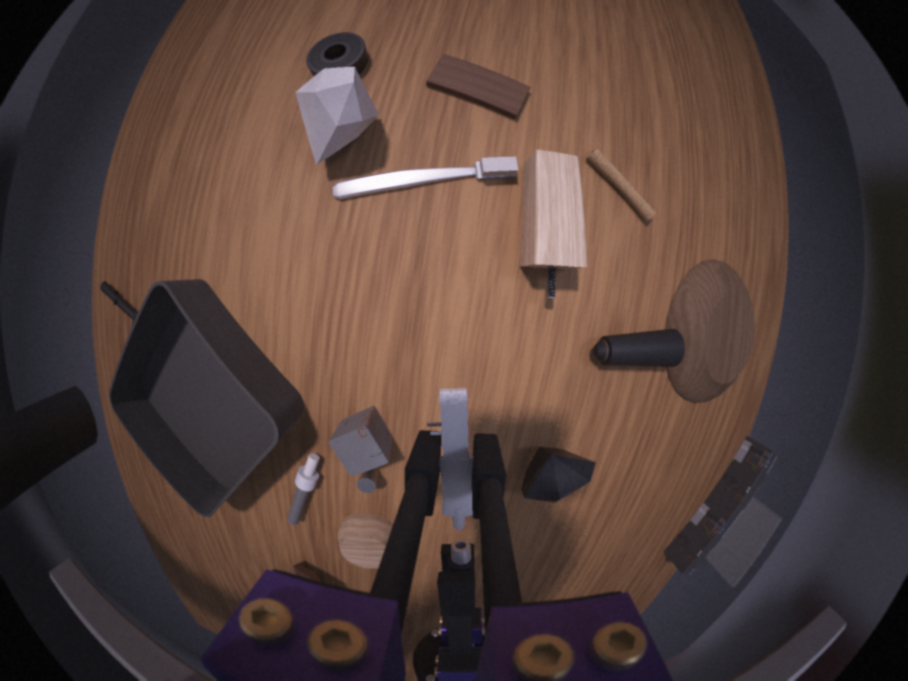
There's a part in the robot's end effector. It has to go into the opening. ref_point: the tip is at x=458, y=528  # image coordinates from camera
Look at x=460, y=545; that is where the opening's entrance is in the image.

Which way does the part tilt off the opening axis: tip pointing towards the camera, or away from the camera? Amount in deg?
3° away

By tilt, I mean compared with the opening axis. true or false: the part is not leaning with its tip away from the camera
false

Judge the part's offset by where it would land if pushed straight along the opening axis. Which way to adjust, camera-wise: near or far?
Far.

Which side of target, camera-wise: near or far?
Near.
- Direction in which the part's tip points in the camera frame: [0.04, 0.99, 0.14]
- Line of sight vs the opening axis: 48°
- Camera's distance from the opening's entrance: 13.1 cm
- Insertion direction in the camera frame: [0.04, 0.99, 0.09]

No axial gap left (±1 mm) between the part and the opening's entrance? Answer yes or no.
No
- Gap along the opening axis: 20.3 mm
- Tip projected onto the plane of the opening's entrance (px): x=460, y=569
